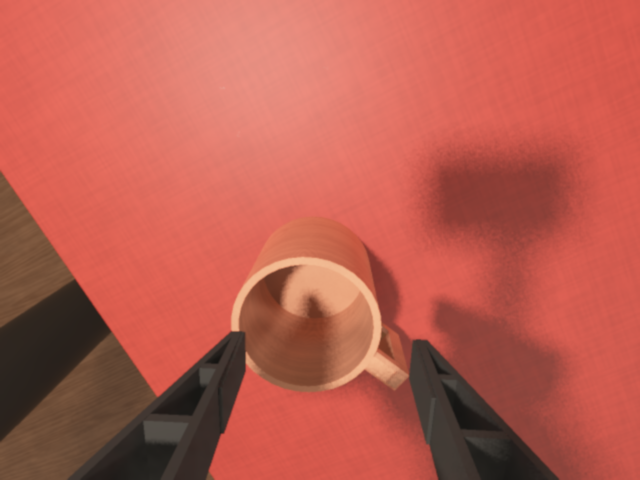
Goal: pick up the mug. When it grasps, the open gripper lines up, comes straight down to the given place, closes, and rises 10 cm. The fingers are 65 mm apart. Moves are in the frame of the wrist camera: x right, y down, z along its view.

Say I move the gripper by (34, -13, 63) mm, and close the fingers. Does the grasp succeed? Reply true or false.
true

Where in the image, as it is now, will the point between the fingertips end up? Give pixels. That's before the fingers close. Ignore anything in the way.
(388, 299)

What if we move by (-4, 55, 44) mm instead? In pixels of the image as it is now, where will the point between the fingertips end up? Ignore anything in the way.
(318, 442)
